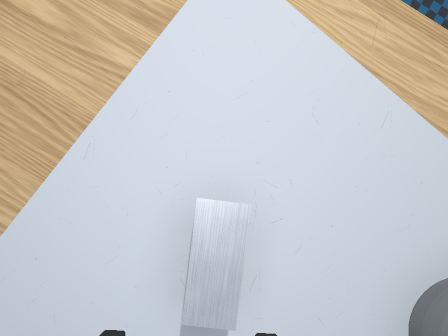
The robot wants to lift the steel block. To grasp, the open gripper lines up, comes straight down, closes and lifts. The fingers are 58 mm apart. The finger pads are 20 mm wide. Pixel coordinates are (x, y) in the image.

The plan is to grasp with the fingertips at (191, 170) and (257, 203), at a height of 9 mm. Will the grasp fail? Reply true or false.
true
